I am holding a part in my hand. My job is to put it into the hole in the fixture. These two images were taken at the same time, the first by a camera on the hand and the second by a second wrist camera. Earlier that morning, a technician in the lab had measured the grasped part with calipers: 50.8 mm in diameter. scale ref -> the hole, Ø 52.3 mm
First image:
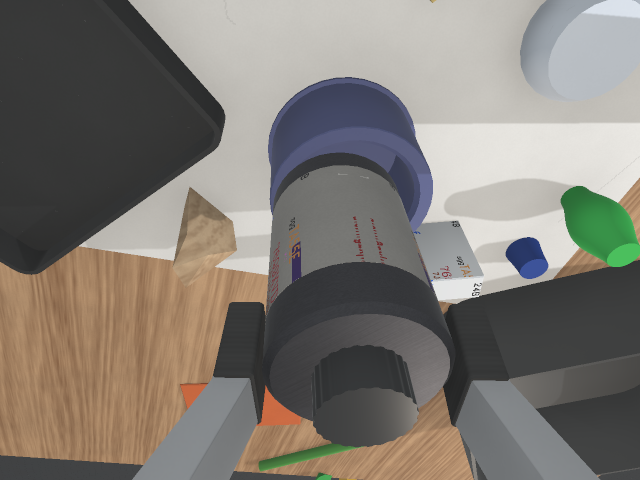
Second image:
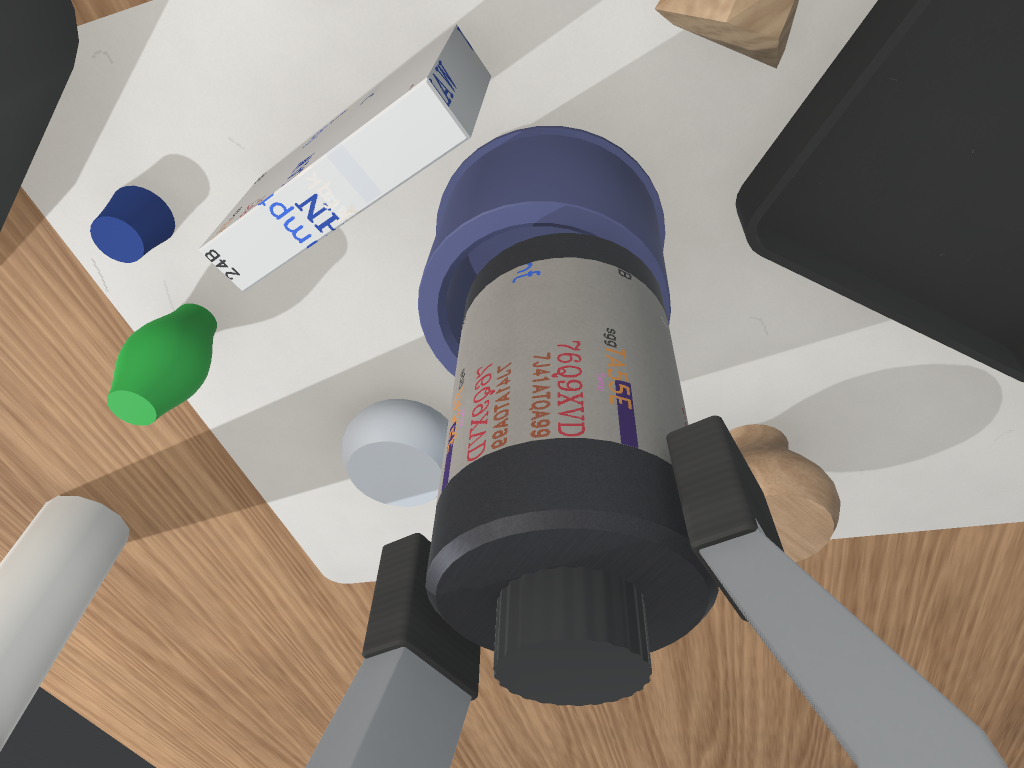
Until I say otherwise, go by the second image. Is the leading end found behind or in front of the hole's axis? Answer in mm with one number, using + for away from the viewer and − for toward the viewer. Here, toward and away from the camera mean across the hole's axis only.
-4
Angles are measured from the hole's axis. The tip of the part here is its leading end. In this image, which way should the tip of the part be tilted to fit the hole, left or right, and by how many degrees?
Right, 3 degrees
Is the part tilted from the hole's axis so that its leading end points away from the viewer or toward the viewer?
Toward
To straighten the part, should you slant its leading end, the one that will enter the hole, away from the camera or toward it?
away
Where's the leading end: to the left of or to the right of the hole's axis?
Right
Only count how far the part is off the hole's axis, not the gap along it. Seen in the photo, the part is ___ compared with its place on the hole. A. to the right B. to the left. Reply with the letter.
A
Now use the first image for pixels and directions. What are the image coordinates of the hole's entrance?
(351, 202)
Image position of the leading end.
(336, 207)
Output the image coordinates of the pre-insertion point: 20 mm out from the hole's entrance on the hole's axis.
(357, 233)
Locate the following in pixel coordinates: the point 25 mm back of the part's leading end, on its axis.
(341, 245)
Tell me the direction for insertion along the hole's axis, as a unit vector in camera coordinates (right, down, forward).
[-0.06, -0.65, 0.76]
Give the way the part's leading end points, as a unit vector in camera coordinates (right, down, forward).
[-0.05, -0.60, 0.80]
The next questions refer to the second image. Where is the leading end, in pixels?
(563, 314)
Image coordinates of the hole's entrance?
(542, 318)
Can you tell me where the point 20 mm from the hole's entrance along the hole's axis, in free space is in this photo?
(538, 366)
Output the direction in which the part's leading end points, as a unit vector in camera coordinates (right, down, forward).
[0.04, -0.69, 0.72]
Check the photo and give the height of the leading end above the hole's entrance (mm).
3
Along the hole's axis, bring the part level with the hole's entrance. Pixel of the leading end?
(563, 308)
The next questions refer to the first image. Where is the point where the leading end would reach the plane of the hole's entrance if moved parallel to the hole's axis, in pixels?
(335, 203)
